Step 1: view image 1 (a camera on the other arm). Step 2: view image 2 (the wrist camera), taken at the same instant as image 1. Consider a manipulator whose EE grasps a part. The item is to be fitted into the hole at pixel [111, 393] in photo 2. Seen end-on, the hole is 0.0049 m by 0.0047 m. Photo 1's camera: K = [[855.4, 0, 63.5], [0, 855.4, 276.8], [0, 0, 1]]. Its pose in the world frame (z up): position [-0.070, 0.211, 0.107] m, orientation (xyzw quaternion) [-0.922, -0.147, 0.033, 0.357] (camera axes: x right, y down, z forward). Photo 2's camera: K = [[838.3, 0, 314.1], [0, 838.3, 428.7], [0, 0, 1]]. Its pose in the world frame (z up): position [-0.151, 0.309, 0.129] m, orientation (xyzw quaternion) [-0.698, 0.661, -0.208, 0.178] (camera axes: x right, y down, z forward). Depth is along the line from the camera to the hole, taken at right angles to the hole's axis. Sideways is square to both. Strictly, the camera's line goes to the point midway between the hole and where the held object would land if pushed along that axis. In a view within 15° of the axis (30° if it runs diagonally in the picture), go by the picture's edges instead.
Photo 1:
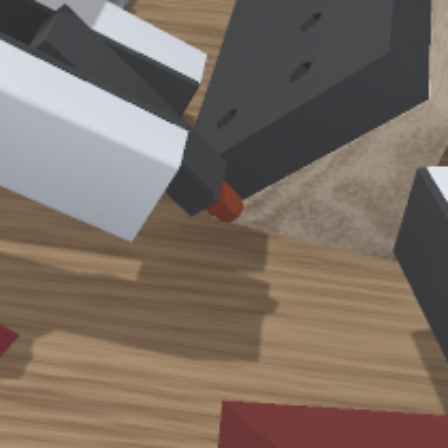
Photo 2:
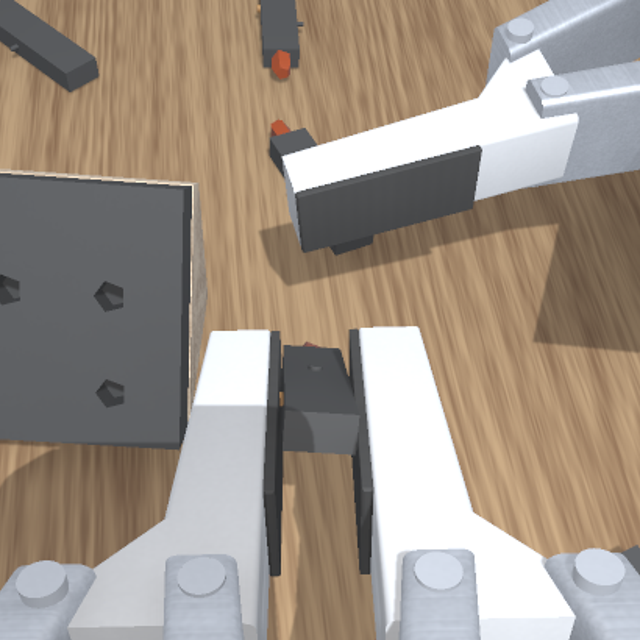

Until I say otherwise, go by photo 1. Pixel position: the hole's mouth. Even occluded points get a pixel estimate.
(226, 118)

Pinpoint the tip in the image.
(235, 214)

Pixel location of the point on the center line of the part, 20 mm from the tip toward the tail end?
(142, 125)

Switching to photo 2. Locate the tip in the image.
(309, 353)

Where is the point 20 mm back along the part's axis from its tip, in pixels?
(314, 388)

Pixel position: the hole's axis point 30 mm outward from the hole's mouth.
(59, 460)

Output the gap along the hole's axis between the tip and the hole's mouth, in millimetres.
0.2

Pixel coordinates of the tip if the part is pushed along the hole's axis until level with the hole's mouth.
(309, 353)

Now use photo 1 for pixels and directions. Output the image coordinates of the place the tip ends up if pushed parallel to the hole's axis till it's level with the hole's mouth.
(236, 214)

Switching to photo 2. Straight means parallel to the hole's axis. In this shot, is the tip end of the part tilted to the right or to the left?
It's tilted to the left.

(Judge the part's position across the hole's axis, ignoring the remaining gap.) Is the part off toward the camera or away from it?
toward

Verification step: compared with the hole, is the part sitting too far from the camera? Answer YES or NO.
NO

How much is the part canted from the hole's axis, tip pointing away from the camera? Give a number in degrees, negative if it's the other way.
1
